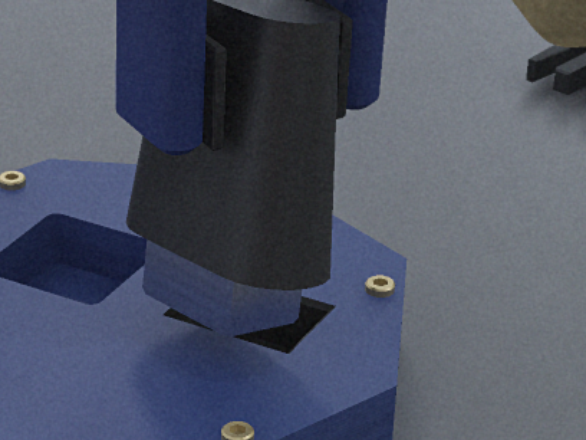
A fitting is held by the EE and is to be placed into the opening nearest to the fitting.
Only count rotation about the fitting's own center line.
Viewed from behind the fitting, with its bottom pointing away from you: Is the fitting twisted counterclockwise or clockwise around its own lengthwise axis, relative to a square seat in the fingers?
Counterclockwise
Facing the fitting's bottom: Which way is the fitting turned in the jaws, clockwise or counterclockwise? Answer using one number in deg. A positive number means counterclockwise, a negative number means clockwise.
-9.6
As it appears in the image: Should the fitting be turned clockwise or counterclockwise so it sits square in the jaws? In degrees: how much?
9.6° clockwise
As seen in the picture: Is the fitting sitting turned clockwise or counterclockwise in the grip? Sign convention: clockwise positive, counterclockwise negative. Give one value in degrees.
-9.6
